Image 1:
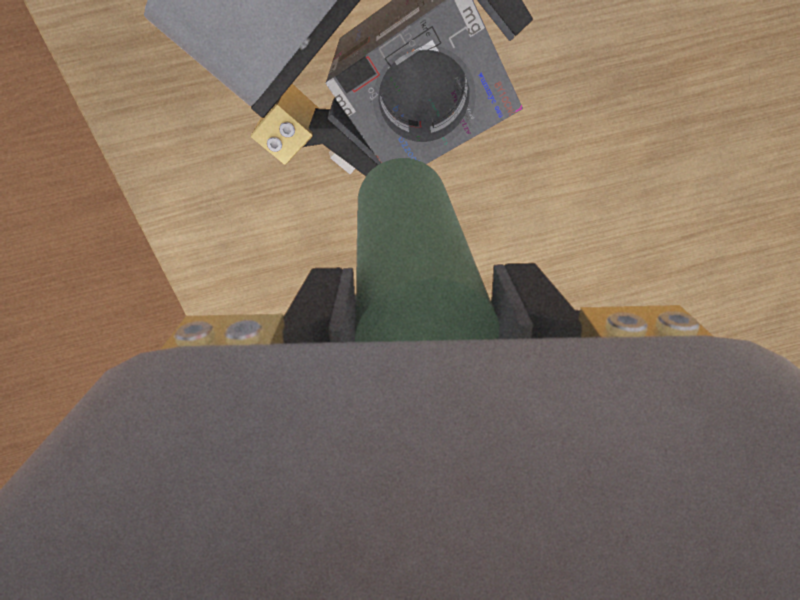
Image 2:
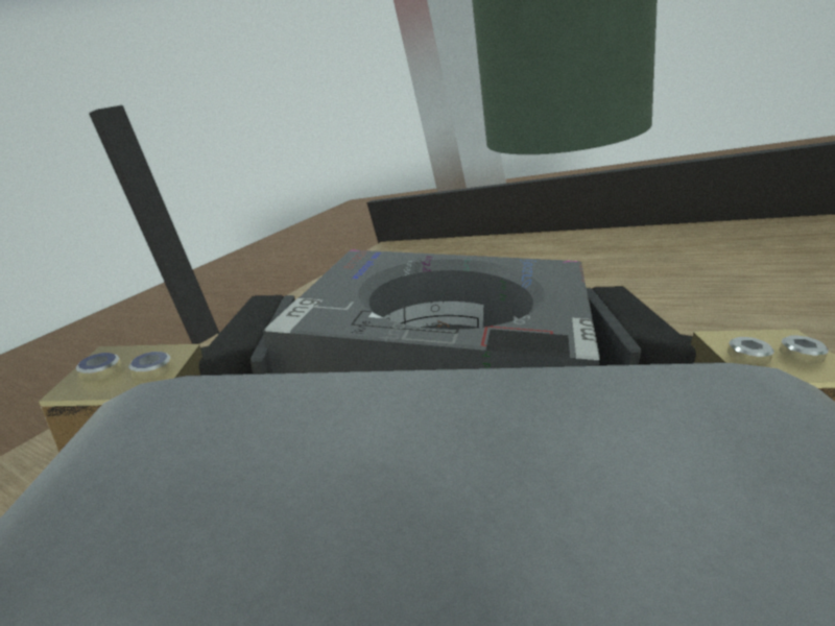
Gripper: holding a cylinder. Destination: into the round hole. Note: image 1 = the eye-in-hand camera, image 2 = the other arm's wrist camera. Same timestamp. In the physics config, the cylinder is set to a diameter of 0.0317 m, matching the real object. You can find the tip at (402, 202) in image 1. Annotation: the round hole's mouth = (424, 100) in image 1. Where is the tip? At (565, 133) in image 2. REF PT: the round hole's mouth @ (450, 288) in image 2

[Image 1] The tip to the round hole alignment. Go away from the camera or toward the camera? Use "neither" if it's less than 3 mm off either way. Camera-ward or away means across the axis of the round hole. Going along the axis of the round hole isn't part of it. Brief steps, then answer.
Image 1: tip at (402, 202), round hole at (424, 100)
Image 2: tip at (565, 133), round hole at (450, 288)
Let g be the gap along the axis, d the offset away from image 1's camera, and s the offset to the right in image 1
s ≈ -10.1 mm
In image 1 it looks 32.1 mm out along the axis: 0.34 g + 0.94 d + 0.07 s = 32.1
In image 2 it looks 31.3 mm out along the axis: 0.93 g + 0.3 d + 0.22 s = 31.3
Solving: g = 28.1 mm, d = 24.8 mm
Answer: Toward

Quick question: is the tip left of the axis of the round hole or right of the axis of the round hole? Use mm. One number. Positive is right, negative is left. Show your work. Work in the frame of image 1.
Tip at (402, 202), round hole at (424, 100)
Gap along the axis ≈ 28.2 mm
Pushed straight in, it lands at (401, 166)
Its miss has a component of 26.7 px left
Scale that way ≈ 2.64 px/mm
Offset = 26.7 / 2.64 = 10.1 mm
Answer: -10.1

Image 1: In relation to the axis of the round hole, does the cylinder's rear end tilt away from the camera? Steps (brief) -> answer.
Tip at (402, 202)
50 mm back along its center line: (414, 271)
If it were straight, that would be at (404, 293)
The difference has a component of 20.6 px toward the camera
At about 2.83 px/mm, that's 20.6 / 2.83 = 7.3 mm
Its rear end leans asin(7.3 / 50) = 8° that way, so its tip points away from the camera
Answer: No

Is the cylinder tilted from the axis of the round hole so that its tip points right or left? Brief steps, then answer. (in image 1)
Tip at (402, 202)
50 mm back along its center line: (414, 271)
If it were straight, that would be at (404, 293)
The difference has a component of 12.5 px right
At about 3.64 px/mm, that's 12.5 / 3.64 = 3.4 mm
Its rear end leans asin(3.4 / 50) = 4° that way, so its tip points left
Answer: Left
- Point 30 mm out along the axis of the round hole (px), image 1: (428, 134)
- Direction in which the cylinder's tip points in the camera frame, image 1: [-0.05, -0.53, 0.84]
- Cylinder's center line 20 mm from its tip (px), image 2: (562, 21)
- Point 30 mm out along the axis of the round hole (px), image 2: (451, 133)
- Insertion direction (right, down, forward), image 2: [0.02, 0.91, 0.41]
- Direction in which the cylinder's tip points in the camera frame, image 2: [0.17, 0.87, 0.47]
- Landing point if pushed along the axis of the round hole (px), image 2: (553, 265)

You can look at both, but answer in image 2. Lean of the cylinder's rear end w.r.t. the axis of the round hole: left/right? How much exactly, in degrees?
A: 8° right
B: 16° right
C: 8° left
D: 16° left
C

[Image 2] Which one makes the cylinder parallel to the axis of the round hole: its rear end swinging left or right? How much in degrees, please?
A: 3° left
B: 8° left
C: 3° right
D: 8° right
D

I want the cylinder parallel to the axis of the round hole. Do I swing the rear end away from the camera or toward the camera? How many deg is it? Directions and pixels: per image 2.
Away, 5°

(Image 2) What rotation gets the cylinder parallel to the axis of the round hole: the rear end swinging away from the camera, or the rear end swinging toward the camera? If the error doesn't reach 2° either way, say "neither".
Away

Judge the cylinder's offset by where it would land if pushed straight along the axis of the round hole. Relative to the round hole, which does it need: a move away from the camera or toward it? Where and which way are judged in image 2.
toward

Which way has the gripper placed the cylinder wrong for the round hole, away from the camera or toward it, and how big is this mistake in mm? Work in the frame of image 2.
Away from the camera, 16.3 mm.
